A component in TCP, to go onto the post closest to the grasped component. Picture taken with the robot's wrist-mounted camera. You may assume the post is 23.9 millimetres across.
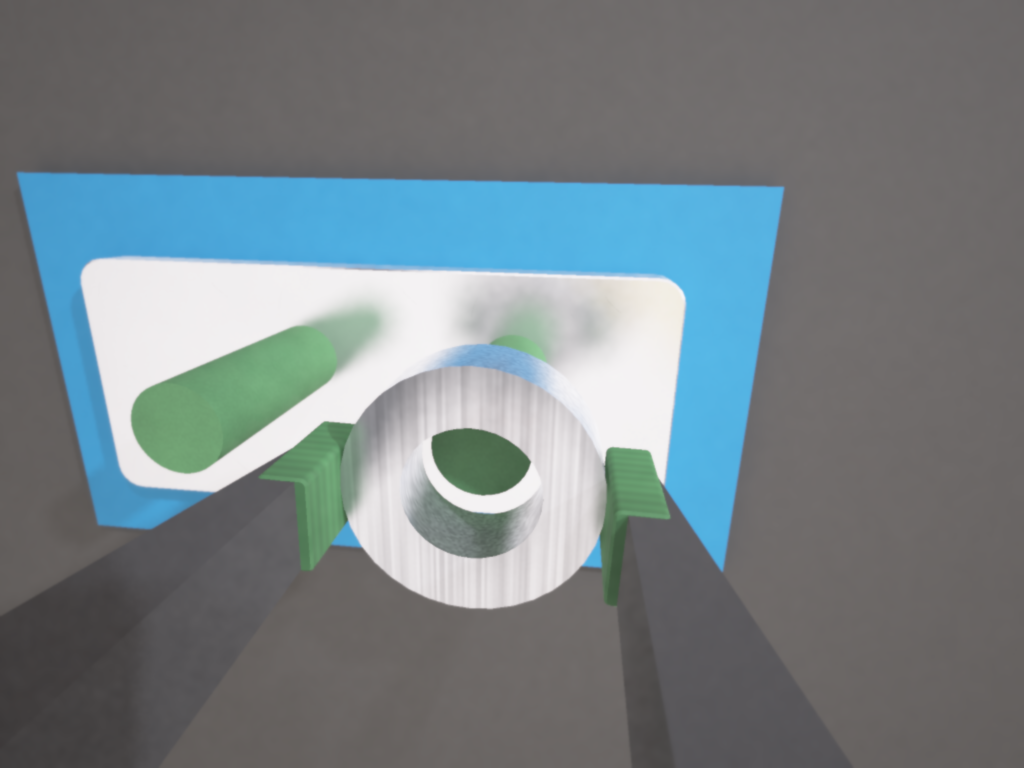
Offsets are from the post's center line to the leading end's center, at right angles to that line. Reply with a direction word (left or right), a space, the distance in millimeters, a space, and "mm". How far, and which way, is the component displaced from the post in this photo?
right 1.2 mm
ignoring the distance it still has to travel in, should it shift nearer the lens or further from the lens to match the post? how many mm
nearer the lens, 1.5 mm
